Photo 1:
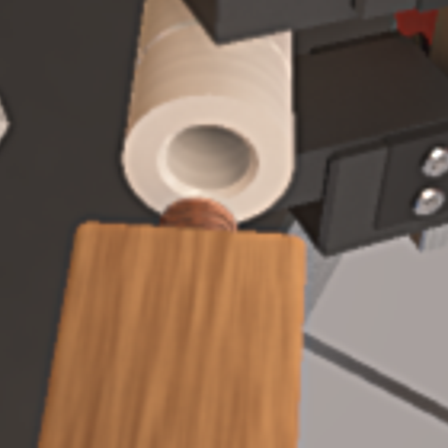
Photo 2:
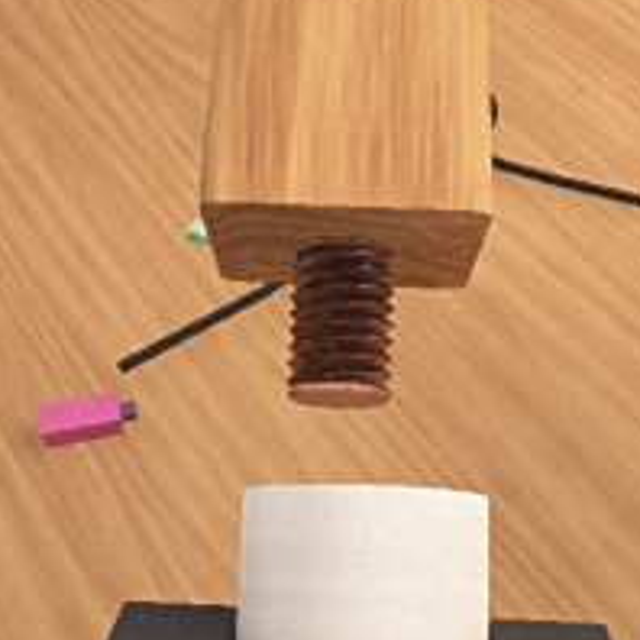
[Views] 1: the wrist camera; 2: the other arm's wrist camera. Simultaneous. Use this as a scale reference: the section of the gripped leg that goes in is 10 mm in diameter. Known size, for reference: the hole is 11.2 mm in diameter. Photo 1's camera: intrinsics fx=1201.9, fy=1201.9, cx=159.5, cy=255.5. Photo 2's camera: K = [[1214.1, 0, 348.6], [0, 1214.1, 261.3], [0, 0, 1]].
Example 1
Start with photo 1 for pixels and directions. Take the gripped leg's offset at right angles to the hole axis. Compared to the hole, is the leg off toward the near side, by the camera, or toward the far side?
Toward the far side, 2.8 mm.
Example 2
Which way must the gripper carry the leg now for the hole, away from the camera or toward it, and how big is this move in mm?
Toward the camera, 2.8 mm.
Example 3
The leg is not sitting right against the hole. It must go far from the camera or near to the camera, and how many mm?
Near to the camera, by 2.8 mm.
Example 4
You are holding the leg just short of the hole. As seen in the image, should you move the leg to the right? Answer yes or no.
Yes
